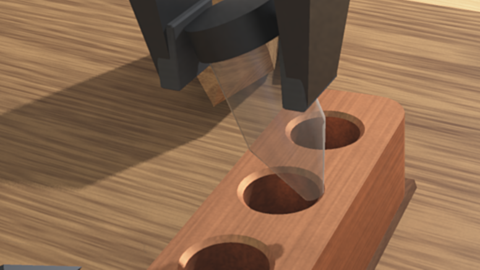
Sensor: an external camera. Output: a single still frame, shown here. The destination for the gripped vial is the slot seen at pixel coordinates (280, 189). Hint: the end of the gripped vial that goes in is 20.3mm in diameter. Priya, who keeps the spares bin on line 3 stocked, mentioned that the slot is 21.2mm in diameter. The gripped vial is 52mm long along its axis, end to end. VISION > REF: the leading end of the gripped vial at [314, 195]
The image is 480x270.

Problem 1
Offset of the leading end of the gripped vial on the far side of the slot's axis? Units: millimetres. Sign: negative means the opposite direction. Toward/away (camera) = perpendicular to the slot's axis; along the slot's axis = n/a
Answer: -18.1

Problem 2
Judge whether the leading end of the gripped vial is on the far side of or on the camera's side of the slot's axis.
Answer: camera's side

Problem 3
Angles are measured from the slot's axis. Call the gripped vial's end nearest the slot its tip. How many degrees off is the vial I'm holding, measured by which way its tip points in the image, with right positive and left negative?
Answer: 19°

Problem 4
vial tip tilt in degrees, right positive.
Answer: 19

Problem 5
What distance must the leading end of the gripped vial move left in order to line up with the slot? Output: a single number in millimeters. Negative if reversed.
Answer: +8.6

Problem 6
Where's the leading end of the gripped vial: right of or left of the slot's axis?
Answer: right

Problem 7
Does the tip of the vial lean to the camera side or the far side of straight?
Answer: It leans to the camera side, by 8°.

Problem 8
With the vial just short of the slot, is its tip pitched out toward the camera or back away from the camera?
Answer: Out toward the camera

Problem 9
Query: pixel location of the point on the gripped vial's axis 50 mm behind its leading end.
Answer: [235, 16]

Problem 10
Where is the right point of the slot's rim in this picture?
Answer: [319, 187]

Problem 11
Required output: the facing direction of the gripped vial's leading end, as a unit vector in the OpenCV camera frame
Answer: [0.41, 0.87, 0.27]

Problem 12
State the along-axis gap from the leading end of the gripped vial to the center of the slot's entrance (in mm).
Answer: 9.7 mm

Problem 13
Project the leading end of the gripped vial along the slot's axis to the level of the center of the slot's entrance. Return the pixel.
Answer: [315, 226]
